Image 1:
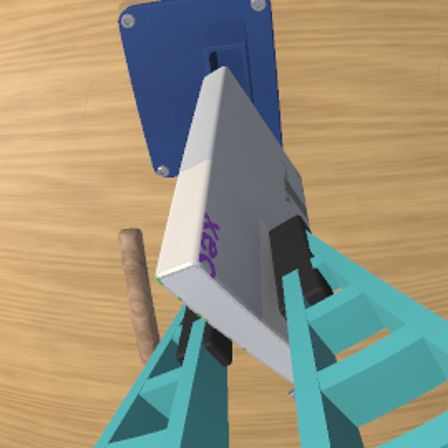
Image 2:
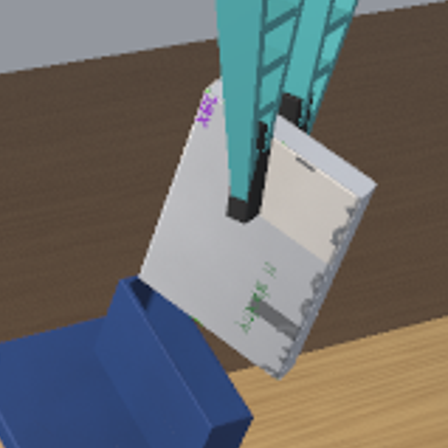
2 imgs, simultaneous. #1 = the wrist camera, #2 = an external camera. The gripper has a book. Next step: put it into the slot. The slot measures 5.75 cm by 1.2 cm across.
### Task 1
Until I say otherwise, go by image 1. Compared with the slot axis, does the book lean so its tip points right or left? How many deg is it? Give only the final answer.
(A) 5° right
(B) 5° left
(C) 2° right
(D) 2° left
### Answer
C
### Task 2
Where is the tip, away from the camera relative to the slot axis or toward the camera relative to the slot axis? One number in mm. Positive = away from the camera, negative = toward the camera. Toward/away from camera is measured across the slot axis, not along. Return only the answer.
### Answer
-0.6
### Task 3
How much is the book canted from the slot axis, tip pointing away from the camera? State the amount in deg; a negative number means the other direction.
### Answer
-1
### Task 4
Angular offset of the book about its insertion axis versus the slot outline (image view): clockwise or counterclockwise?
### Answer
counterclockwise
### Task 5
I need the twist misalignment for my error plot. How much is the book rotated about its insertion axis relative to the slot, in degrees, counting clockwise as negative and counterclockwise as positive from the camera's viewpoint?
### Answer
25°
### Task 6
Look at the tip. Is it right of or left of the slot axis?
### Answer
Right
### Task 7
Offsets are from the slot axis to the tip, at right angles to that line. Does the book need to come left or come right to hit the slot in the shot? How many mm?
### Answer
Left, 7.8 mm
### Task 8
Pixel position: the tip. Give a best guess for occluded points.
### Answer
[255, 131]
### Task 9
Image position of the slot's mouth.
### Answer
[234, 121]
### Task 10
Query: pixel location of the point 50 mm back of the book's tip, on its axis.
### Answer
[258, 229]
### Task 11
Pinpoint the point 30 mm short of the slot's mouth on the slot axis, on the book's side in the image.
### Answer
[234, 165]
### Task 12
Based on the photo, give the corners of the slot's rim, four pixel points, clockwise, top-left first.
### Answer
[208, 52], [241, 48], [257, 179], [229, 182]
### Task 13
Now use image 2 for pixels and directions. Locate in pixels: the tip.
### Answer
[215, 320]
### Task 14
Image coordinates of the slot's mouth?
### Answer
[185, 346]
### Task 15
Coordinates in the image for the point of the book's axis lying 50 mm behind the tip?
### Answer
[258, 214]
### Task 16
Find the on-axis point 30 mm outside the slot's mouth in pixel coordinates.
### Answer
[212, 283]
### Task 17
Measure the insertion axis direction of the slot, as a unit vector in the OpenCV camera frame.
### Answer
[-0.29, 0.71, 0.64]
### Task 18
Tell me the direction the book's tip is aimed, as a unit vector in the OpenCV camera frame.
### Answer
[-0.26, 0.70, 0.66]
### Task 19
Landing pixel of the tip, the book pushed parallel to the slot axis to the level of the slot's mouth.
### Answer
[207, 340]
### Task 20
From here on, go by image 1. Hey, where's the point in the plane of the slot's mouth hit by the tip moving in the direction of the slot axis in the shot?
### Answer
[254, 119]
